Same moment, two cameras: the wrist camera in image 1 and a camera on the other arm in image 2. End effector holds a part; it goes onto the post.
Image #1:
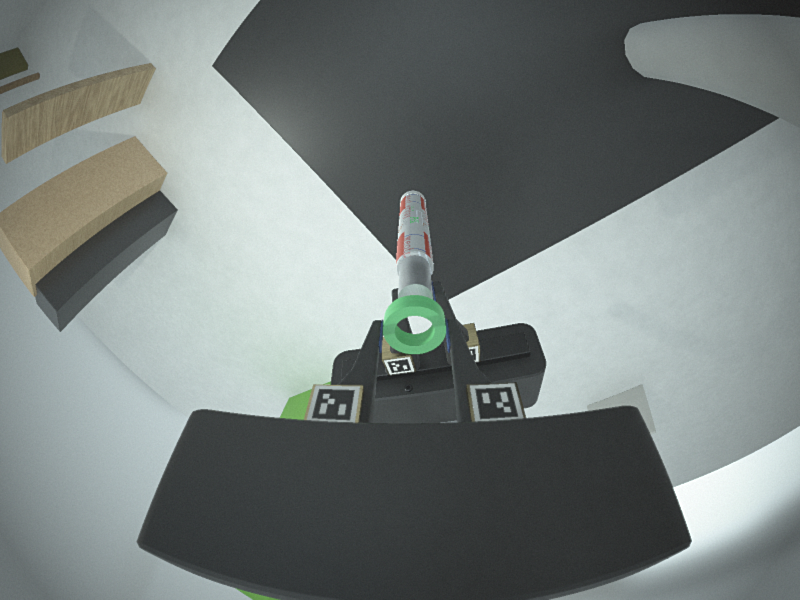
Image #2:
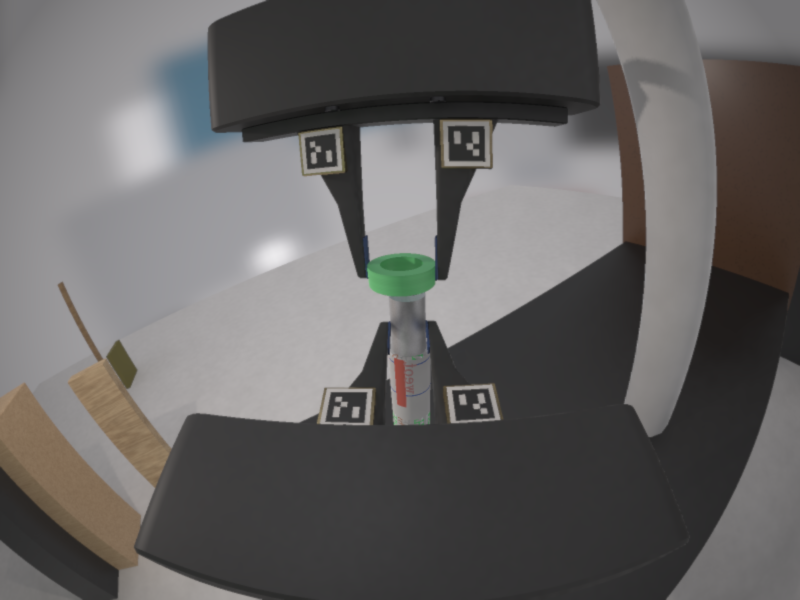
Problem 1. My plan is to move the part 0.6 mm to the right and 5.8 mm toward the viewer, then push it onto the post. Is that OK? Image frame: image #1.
Yes. It's already straight, so go ahead.
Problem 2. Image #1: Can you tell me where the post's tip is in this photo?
(415, 298)
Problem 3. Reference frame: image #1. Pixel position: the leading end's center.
(414, 319)
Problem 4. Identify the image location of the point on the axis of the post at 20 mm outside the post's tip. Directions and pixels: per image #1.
(415, 327)
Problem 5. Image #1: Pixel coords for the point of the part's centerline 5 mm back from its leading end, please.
(414, 326)
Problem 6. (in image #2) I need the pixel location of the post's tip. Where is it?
(406, 293)
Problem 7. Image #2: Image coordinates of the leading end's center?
(402, 282)
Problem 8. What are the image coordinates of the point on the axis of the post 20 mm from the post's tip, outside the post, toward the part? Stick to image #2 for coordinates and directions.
(404, 248)
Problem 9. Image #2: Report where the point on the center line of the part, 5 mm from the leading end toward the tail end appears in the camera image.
(401, 271)
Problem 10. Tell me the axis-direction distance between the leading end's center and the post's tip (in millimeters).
7.5
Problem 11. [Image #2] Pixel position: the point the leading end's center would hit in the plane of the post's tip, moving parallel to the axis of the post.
(403, 299)
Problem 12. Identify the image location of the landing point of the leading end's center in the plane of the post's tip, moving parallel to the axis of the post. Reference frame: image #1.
(414, 309)
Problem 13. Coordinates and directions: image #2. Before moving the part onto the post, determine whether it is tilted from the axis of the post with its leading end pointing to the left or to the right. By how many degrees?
0°
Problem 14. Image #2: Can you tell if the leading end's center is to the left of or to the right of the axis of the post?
left
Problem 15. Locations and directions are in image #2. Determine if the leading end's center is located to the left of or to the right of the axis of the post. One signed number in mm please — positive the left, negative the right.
1.7
